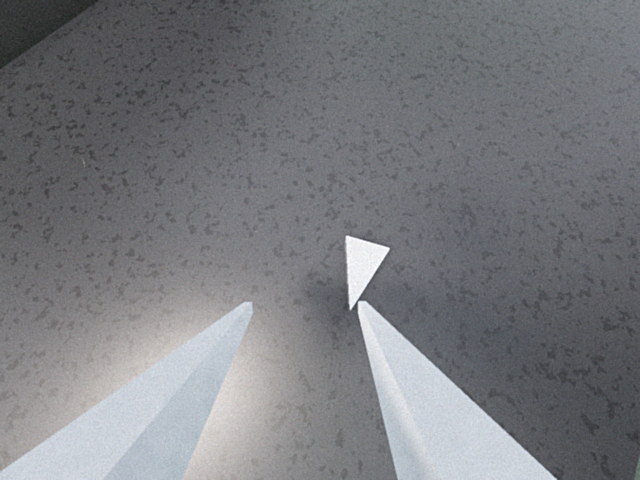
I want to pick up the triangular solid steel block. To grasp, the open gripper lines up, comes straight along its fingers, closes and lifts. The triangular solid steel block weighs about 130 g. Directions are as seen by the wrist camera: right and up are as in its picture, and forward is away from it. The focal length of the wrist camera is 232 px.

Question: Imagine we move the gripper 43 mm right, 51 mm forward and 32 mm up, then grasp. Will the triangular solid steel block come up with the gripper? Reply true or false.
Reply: false

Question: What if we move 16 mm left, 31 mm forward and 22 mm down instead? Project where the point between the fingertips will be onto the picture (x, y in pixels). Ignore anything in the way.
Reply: (287, 324)

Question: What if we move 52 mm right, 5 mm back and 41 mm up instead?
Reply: (391, 240)

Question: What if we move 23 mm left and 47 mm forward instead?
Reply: (280, 290)
